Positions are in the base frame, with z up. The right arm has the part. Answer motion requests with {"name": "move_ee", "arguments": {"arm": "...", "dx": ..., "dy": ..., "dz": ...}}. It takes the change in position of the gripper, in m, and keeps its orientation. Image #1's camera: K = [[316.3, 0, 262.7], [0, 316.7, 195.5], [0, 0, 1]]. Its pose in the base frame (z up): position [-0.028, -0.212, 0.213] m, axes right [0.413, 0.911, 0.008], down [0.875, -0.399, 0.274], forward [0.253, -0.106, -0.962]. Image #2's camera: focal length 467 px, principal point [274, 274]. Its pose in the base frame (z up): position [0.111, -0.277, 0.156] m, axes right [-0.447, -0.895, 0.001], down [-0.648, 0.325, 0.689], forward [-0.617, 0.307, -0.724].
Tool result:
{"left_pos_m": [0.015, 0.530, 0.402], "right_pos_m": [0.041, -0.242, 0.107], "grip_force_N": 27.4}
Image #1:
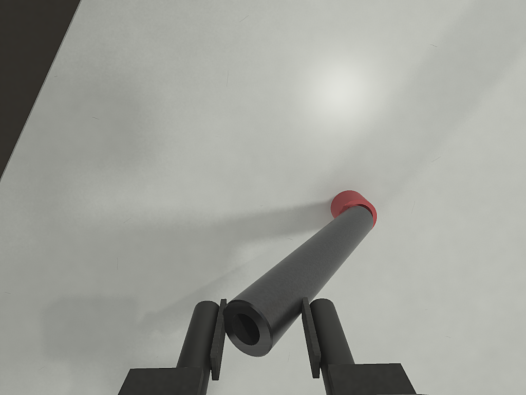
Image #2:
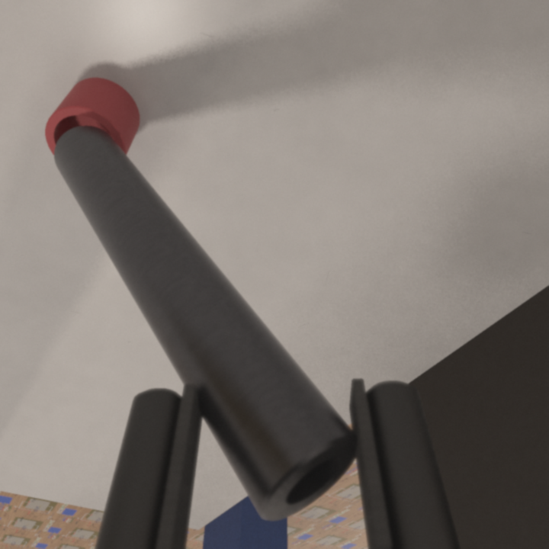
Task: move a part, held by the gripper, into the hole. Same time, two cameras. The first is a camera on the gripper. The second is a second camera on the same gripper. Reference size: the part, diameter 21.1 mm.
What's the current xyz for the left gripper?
[0.015, 0.530, 0.402]
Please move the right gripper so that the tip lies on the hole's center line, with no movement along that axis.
{"name": "move_ee", "arguments": {"arm": "right", "dx": 0.002, "dy": 0.002, "dz": 0.000}}
